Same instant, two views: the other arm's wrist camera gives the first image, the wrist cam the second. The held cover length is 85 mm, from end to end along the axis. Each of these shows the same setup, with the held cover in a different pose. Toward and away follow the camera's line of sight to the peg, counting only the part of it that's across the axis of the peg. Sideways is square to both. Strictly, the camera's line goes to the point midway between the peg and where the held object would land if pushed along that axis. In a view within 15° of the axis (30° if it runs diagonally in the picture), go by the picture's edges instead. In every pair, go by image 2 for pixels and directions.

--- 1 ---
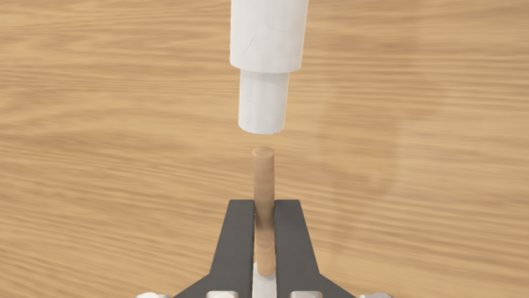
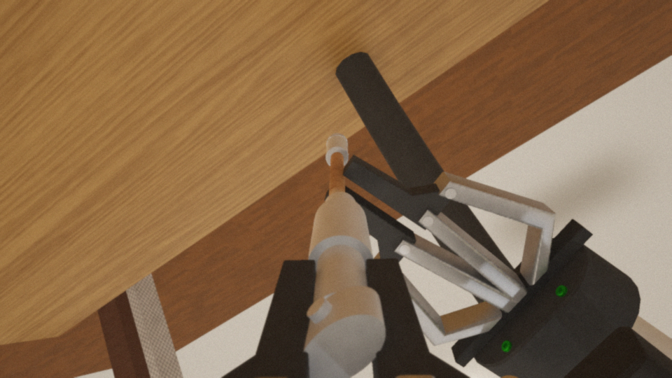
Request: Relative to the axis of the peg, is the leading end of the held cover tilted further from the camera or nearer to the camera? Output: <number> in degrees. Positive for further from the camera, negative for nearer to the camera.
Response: +6
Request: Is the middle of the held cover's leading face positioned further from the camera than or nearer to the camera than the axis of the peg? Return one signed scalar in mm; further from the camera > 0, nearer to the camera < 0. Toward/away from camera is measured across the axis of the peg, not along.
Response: +1
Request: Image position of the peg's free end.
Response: (337, 195)
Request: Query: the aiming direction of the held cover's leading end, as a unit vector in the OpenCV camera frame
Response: [0.01, -0.26, 0.97]
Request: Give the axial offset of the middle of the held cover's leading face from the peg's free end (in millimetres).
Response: 9

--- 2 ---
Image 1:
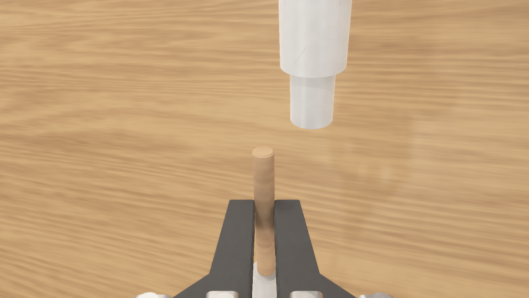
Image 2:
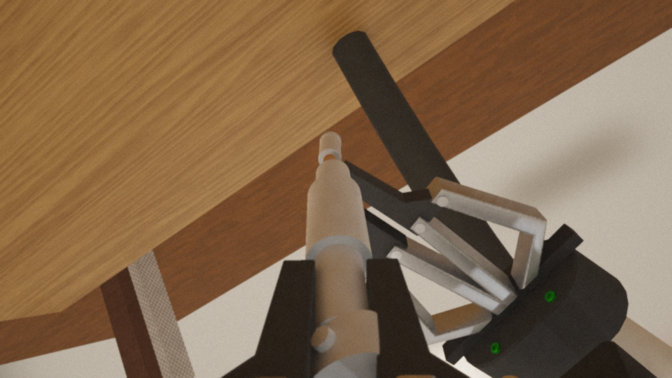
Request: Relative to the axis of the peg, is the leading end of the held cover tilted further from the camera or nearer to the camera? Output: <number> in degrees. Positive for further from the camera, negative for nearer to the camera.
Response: -3
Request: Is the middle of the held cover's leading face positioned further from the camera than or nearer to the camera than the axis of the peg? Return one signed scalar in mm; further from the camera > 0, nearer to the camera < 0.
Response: -16
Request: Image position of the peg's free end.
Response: (328, 206)
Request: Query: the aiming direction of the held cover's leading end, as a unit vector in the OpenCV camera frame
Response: [-0.04, -0.48, 0.88]
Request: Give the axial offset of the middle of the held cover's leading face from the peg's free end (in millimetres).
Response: 6

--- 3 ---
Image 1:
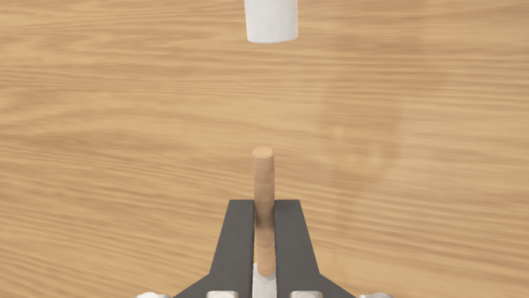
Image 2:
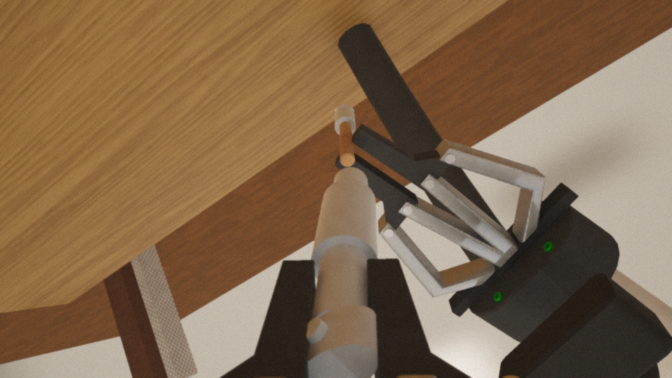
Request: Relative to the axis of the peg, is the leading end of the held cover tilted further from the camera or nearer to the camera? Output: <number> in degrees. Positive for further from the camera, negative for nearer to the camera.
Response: 0
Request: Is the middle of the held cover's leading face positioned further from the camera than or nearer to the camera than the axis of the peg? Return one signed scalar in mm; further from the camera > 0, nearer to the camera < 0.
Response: -3
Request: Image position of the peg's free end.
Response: (347, 160)
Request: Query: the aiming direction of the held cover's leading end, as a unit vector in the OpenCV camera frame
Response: [0.06, -0.42, 0.90]
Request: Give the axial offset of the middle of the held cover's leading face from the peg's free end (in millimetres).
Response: 30

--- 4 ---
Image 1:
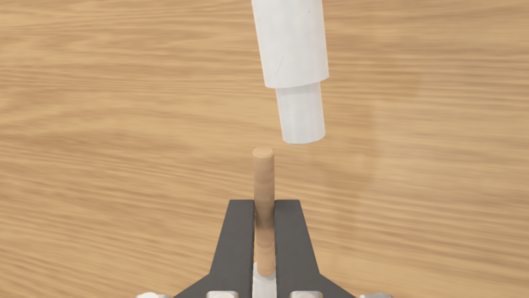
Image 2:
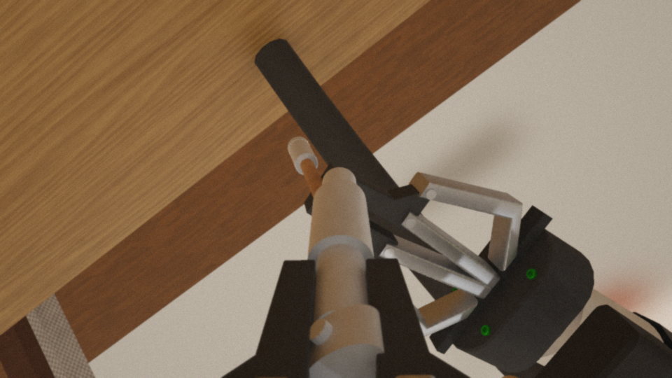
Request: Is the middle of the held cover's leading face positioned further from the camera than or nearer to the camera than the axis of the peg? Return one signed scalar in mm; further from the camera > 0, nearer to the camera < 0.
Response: -9
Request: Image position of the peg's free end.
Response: (327, 209)
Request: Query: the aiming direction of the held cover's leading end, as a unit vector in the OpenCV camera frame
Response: [0.00, -0.42, 0.91]
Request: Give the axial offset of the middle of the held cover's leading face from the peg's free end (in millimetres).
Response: 2

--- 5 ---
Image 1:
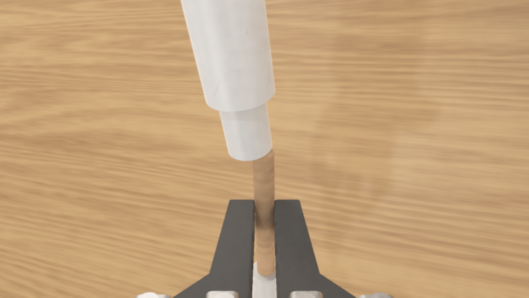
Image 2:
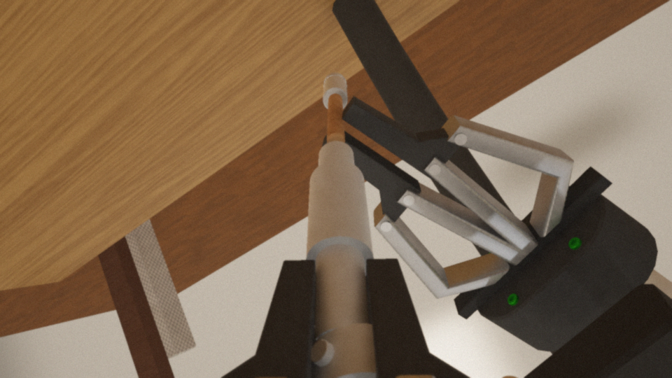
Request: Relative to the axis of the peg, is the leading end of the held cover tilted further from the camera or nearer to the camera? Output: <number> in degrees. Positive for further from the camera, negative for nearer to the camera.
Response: -8
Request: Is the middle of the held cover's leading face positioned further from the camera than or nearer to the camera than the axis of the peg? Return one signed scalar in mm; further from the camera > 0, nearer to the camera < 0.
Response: +4
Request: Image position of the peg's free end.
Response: (335, 141)
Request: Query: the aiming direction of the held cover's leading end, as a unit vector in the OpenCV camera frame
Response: [-0.02, -0.59, 0.81]
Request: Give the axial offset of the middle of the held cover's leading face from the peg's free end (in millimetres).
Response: 2
